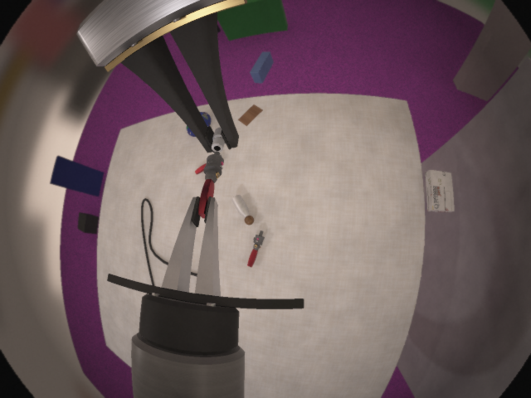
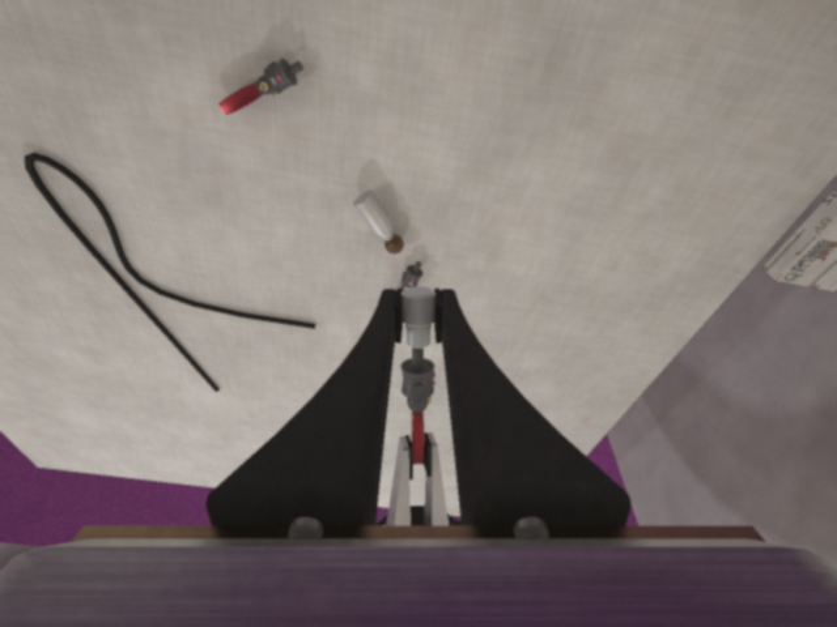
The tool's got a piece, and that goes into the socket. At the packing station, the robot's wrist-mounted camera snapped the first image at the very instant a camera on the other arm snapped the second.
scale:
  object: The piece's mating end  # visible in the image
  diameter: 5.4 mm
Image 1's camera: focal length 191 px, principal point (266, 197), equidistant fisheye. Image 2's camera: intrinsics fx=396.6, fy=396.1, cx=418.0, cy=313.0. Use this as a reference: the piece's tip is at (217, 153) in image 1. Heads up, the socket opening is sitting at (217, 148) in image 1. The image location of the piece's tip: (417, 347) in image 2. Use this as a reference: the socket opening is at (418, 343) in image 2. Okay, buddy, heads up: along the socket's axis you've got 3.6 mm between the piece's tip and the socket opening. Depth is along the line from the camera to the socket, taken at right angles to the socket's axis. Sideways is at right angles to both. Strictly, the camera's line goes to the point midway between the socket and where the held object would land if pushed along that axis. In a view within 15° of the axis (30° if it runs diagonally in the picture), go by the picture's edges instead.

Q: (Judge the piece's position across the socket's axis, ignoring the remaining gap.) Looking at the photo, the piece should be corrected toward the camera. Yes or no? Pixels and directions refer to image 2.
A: Yes

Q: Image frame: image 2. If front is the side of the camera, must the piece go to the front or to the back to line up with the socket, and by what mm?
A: To the front, 2.6 mm.
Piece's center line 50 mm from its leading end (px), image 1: (206, 201)
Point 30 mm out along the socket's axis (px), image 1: (210, 174)
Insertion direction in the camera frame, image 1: [0.02, -0.85, 0.53]
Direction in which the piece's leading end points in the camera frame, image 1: [0.02, -0.85, 0.53]
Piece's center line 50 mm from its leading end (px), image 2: (417, 439)
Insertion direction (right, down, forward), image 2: [0.00, -0.93, -0.36]
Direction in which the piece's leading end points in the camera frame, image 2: [0.00, -0.93, -0.36]
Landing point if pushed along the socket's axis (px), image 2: (417, 340)
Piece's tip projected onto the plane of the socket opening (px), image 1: (217, 150)

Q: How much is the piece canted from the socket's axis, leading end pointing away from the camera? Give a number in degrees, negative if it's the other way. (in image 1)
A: 0

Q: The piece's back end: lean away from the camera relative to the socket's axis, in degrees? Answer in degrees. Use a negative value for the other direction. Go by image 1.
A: 0
